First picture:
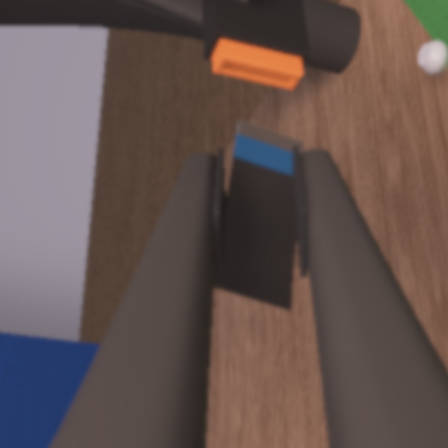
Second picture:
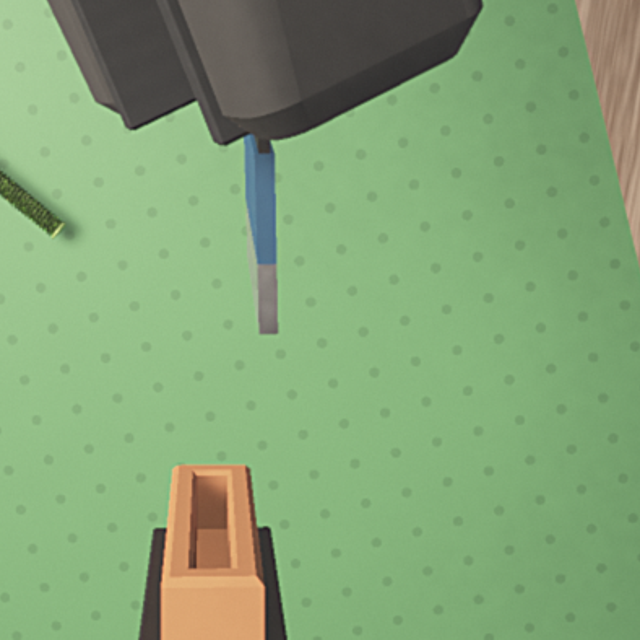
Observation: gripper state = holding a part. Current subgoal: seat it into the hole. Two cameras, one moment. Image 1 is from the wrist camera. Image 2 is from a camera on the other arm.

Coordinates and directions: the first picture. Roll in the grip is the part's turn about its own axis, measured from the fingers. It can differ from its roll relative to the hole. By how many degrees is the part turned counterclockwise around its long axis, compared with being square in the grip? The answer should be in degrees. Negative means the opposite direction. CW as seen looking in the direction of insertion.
-22
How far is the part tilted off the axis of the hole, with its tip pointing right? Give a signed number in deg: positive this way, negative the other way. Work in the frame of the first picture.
+8
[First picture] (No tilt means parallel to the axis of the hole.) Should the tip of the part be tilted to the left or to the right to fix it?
The tip should be tilted to the left.
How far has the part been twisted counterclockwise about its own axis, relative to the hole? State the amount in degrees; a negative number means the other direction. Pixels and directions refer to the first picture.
0
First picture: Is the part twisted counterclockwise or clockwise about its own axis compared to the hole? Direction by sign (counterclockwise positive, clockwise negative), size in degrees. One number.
0
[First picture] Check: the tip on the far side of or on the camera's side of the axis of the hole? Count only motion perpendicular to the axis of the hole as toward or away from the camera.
Far side
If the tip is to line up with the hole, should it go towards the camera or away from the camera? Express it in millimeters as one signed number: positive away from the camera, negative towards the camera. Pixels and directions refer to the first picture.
-4
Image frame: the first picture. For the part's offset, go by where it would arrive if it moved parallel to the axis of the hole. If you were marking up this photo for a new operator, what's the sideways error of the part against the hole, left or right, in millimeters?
Right, 2 mm
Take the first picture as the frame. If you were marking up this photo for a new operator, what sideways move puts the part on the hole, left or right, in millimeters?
Left, 2 mm
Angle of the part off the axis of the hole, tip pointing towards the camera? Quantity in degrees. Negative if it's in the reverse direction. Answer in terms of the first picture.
-6
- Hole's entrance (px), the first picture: (258, 74)
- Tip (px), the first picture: (271, 132)
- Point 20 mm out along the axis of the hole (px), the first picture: (264, 148)
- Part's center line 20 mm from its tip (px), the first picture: (262, 207)
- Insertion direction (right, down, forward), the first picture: [-0.05, -0.75, 0.66]
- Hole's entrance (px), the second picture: (212, 513)
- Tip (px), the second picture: (261, 291)
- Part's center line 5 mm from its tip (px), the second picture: (259, 211)
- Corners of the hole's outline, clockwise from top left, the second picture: (196, 471), (227, 471), (231, 566), (193, 566)
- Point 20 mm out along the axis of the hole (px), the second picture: (211, 173)
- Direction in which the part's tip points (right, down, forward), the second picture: [0.03, 0.95, 0.30]
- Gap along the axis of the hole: 13 mm
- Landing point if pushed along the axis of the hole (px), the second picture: (260, 493)
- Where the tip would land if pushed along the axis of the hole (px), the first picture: (267, 87)
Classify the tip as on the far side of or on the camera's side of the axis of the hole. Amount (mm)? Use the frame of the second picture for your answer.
3 mm to the far side
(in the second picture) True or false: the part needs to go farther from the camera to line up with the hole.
False
